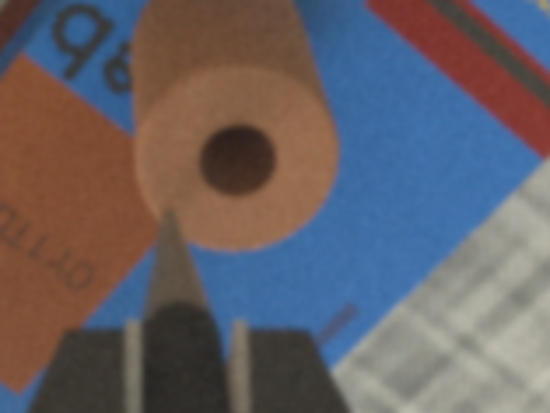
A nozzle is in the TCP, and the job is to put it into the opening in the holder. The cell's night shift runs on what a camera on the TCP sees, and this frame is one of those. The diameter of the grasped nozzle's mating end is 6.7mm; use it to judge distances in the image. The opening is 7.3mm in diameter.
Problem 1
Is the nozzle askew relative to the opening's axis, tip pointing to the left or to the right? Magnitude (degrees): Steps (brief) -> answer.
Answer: Tip at (169, 215)
30 mm back along its center line: (182, 382)
If it were straight, that would be at (182, 382)
The difference has a component of 0.0 px to the right
At about 12.96 px/mm, that's 0.0 / 12.96 = 0.0 mm
Its rear end leans asin(0.0 / 30) = 0° that way
So: 0°

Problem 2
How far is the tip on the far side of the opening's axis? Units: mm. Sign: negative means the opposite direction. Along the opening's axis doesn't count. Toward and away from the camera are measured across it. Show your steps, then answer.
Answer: Tip at (169, 215), opening at (237, 161)
Gap along the axis ≈ 1.3 mm
Pushed straight in, it lands at (168, 209)
Its miss has a component of 37.9 px further from the camera
Scale that way ≈ 9.93 px/mm
Offset = 37.9 / 9.93 = 3.8 mm
So: 3.8
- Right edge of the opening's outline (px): (277, 155)
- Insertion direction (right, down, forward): [0.00, -0.57, 0.82]
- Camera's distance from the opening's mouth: 14.4 cm
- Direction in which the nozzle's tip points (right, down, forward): [0.00, -0.57, 0.82]
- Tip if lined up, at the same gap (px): (238, 166)
